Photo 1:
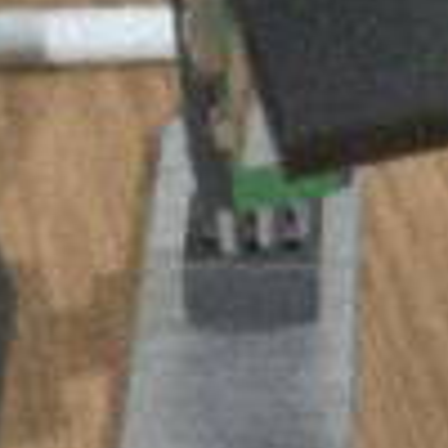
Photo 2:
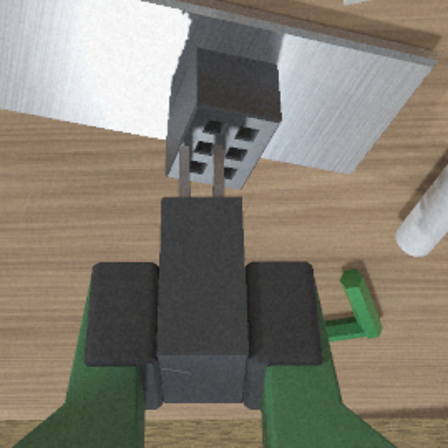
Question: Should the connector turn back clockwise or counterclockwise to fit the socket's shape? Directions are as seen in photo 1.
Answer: clockwise

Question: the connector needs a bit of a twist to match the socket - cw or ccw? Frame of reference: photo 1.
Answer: cw

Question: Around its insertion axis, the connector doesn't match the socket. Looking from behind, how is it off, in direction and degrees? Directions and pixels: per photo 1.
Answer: Counter-clockwise by 17°

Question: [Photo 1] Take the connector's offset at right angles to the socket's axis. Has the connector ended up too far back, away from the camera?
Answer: No

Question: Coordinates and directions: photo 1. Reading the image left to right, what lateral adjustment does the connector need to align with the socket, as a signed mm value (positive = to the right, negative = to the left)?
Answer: -0.9 mm
